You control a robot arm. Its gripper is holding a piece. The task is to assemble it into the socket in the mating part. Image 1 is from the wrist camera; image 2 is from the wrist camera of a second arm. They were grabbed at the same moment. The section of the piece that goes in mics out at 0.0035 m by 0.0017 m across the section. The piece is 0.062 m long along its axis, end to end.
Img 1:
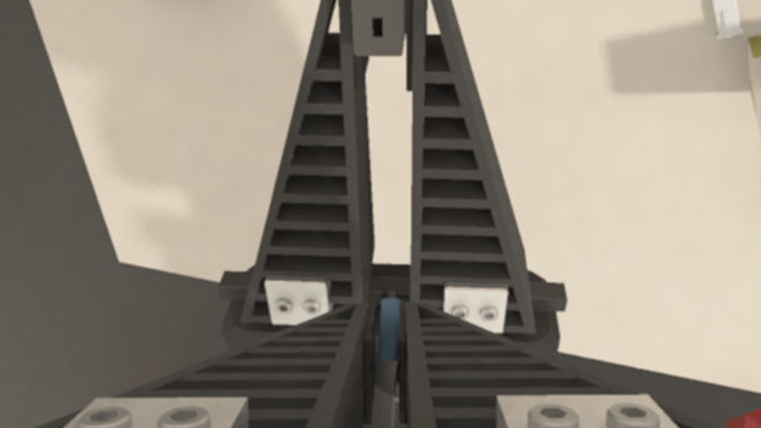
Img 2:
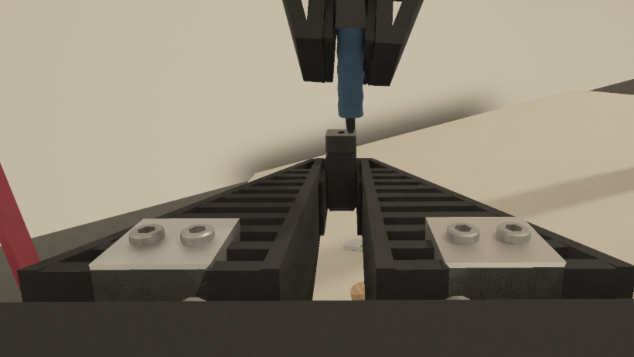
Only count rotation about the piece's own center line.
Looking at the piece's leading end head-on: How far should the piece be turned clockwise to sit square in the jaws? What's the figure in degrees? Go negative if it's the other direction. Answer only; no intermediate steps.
-4.7
